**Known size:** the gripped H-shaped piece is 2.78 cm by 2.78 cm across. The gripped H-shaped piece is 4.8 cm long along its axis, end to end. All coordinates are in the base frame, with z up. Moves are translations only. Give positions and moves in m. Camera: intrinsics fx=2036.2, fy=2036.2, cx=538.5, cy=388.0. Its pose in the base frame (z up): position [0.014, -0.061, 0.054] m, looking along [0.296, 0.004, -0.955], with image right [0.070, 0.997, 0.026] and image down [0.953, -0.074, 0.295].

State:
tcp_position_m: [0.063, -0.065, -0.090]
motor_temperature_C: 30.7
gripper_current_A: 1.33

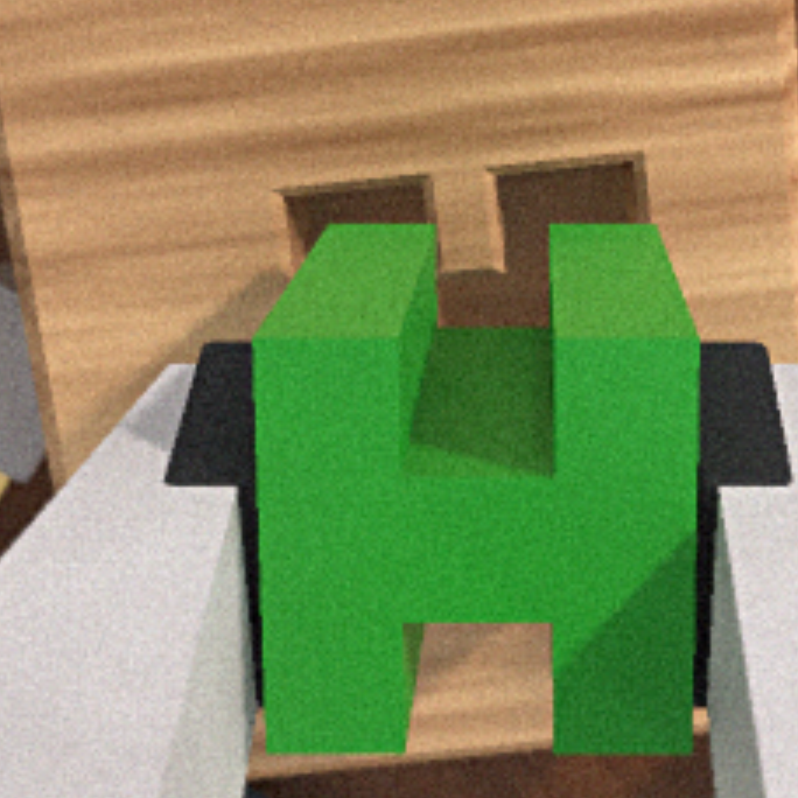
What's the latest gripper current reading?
1.33 A

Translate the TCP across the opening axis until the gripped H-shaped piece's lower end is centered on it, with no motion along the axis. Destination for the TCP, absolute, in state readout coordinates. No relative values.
[0.062, -0.066, -0.090]
